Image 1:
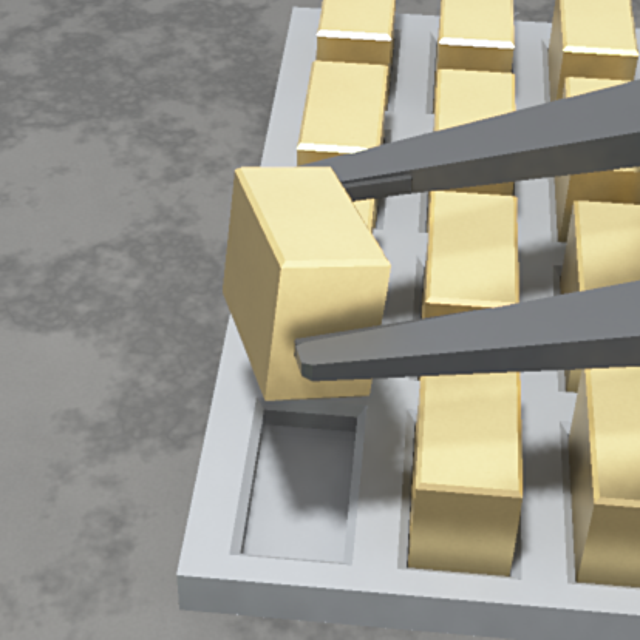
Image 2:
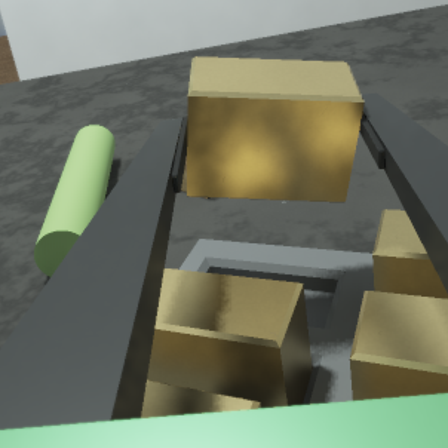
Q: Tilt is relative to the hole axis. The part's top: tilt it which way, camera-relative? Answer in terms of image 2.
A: Away from the camera.
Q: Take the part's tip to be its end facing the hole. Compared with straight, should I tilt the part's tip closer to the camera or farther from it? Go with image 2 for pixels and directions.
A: Closer to the camera.
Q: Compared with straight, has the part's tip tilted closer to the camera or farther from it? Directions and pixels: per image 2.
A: Farther from the camera.
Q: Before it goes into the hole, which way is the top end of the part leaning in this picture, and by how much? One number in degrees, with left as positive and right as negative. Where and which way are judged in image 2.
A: -10°
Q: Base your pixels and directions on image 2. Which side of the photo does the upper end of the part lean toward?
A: The right.
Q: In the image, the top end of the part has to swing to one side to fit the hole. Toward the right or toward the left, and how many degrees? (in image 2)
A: Toward the left, 10°
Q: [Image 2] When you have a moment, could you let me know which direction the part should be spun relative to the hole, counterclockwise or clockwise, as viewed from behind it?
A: Clockwise
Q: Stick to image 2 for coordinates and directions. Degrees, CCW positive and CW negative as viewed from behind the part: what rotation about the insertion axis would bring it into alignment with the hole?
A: -19°
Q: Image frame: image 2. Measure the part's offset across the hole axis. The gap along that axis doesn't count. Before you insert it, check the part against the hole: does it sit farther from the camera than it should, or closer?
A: Farther
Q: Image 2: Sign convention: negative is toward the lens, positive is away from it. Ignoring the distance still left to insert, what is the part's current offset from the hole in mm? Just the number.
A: 1
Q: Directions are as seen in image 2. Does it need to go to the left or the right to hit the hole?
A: left
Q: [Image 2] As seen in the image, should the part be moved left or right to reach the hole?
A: Left
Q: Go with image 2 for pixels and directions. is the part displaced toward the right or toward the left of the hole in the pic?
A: toward the right
